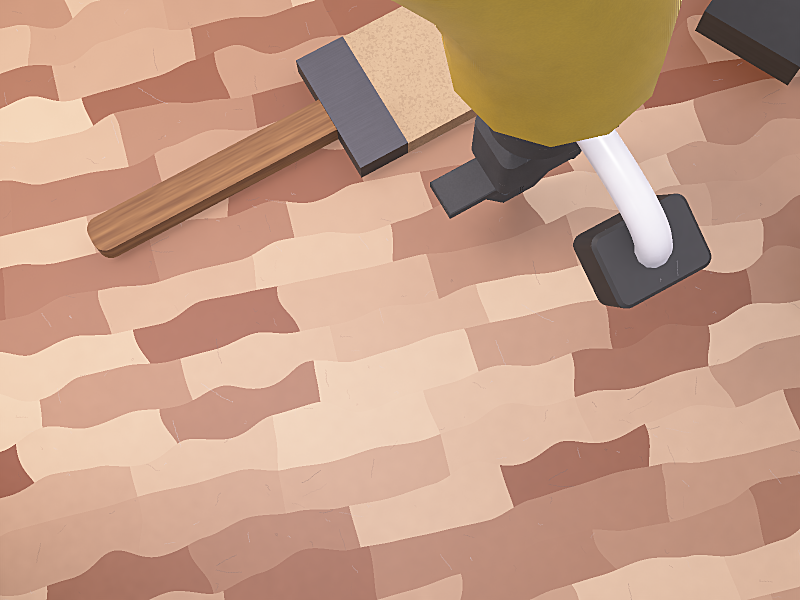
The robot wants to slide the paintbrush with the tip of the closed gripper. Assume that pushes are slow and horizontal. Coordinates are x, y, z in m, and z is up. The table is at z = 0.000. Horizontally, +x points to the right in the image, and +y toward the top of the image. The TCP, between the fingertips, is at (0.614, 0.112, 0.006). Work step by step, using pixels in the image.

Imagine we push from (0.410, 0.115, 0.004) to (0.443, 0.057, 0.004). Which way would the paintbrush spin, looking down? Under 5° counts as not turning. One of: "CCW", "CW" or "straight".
Center of mass: (328, 119)
Path: (92, 186) to (154, 303)
Looking along the push, its line passes 0.115 m right of the center of mass.
Pushing on the right turns it counterclockwise.
Answer: CCW
